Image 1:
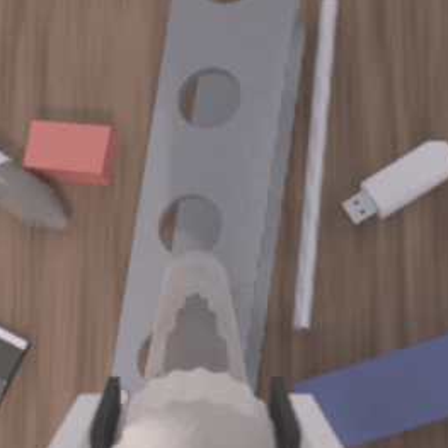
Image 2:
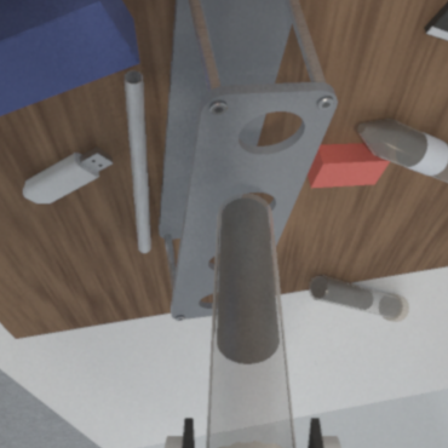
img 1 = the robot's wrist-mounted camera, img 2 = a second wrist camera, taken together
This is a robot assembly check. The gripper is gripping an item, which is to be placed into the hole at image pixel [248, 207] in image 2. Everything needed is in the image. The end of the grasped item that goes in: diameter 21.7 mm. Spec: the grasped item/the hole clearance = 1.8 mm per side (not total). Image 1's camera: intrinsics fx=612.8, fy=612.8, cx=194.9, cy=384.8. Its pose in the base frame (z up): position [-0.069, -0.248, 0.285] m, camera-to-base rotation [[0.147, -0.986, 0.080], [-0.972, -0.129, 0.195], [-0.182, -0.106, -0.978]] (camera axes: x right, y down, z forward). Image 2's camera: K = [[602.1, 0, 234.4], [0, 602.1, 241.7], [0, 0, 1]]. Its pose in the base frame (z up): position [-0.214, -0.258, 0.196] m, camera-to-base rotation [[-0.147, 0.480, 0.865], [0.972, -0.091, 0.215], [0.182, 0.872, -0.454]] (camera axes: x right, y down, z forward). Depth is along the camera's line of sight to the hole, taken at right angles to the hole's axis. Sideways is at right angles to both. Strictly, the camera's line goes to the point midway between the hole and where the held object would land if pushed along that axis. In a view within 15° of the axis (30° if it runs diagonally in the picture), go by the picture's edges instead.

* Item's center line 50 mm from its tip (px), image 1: [195, 324]
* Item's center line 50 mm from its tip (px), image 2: [246, 296]
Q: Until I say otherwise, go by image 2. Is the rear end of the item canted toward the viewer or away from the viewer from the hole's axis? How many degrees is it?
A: Toward, 30°
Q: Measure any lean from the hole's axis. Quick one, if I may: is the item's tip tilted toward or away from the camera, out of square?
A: Away
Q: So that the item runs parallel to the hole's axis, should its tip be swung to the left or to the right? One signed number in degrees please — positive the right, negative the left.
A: -5
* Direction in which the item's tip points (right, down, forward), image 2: [0.00, -0.55, 0.84]
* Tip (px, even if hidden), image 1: [195, 281]
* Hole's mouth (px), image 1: [189, 226]
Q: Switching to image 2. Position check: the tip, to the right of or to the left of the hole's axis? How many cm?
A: Left, 0.23 cm
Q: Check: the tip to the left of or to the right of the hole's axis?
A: Left
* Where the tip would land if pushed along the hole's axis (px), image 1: [204, 295]
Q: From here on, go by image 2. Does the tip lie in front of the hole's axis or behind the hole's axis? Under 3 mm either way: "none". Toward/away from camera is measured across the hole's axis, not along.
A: In front
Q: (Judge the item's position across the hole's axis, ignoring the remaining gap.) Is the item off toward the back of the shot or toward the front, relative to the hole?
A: Toward the front
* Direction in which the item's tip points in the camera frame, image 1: [0.00, -0.39, 0.92]
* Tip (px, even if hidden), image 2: [244, 216]
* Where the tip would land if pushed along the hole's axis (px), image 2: [235, 175]
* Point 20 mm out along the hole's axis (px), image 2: [257, 247]
